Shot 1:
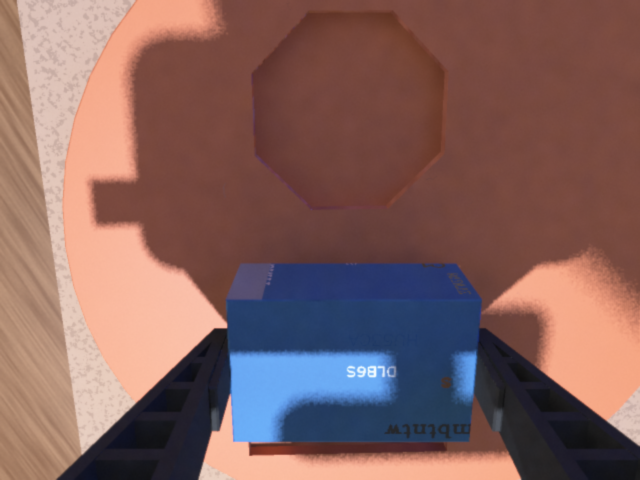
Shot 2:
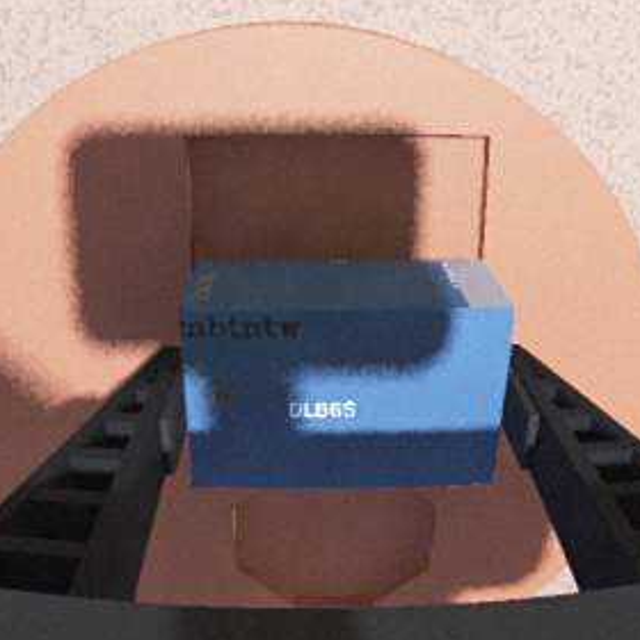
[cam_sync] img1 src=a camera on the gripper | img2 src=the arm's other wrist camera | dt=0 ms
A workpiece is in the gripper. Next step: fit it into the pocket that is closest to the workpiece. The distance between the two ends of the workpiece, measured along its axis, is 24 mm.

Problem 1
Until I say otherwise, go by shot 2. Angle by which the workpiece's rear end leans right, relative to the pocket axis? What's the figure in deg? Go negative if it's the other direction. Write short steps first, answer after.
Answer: Leading end at (340, 344)
20 mm back along its center line: (345, 393)
If it were straight, that would be at (342, 395)
The difference has a component of 2.9 px right
At about 5.74 px/mm, that's 2.9 / 5.74 = 0.5 mm
Its rear end leans asin(0.5 / 20) = 1° that way, so its leading end points left
Answer: 1

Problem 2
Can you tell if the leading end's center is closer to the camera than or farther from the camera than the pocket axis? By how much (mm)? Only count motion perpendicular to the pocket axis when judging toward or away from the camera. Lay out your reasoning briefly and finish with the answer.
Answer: Shot 2: leading end at (340, 344), pocket at (337, 232)
Shot 1: leading end at (347, 326), pocket at (348, 394)
Let g be the gap along the axis, d the offset away from shot 2's camera, and s the offset to the right in shot 2
s ≈ -0.5 mm
In shot 2 it looks 22.4 mm out along the axis: 0.31 g + 0.95 d + 0.01 s = 22.4
In shot 1 it looks -17.2 mm out along the axis: 0.52 g - 0.85 d - 0.06 s = -17.2
Solving: g = 3.5 mm, d = 22.4 mm
Answer: 22.4 mm farther
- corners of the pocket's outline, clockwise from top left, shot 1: (243, 334), (454, 330), (446, 451), (249, 455)
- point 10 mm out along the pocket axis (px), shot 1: (351, 415)
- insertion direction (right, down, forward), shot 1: [-0.02, -0.27, 0.96]
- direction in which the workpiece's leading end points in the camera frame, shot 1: [0.00, -0.29, 0.96]
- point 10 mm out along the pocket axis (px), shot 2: (338, 249)
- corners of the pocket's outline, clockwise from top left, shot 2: (184, 135), (490, 135), (477, 321), (195, 321)
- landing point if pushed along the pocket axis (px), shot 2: (340, 337)
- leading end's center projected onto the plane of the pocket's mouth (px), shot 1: (346, 321)

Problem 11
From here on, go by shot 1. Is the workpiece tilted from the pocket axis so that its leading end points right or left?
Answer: right
